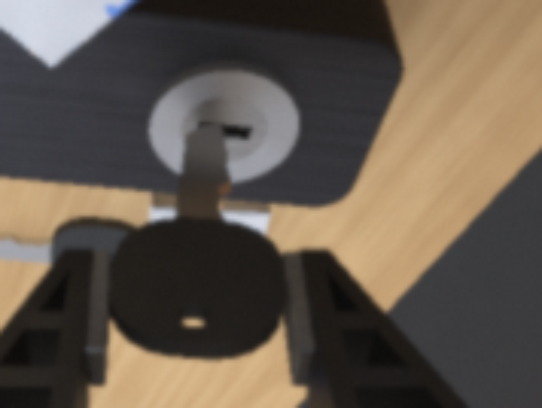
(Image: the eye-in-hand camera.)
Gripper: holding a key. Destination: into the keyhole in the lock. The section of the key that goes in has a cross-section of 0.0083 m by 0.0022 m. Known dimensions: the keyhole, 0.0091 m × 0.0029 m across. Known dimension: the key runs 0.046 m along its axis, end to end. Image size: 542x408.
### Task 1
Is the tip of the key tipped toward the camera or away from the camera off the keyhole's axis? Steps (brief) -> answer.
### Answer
Tip at (213, 130)
30 mm back along its center line: (199, 259)
If it were straight, that would be at (222, 276)
The difference has a component of 16.4 px toward the camera
At about 4.59 px/mm, that's 16.4 / 4.59 = 3.6 mm
Its back end leans asin(3.6 / 30) = 7° that way, so its tip points away from the camera
Final answer: away
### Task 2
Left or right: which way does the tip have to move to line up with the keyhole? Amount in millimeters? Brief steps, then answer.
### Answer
Tip at (213, 130), keyhole at (224, 130)
Gap along the axis ≈ 2.0 mm
Pushed straight in, it lands at (212, 121)
Its miss has a component of 10.9 px left
Scale that way ≈ 6.14 px/mm
Offset = 10.9 / 6.14 = 1.8 mm
Final answer: right, 1.8 mm
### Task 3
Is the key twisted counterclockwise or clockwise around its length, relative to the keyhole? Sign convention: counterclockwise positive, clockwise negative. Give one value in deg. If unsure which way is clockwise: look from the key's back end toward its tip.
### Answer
8
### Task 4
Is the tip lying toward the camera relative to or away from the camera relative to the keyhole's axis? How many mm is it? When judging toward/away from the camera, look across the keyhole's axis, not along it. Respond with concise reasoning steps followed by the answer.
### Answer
Tip at (213, 130), keyhole at (224, 130)
Gap along the axis ≈ 2.0 mm
Pushed straight in, it lands at (212, 121)
Its miss has a component of 9.8 px toward the camera
Scale that way ≈ 4.6 px/mm
Offset = 9.8 / 4.6 = 2.1 mm
Final answer: toward, 2.1 mm
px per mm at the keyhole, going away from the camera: 4.5
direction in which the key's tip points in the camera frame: [0.10, -0.68, 0.73]
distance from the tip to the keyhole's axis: 2.8 mm
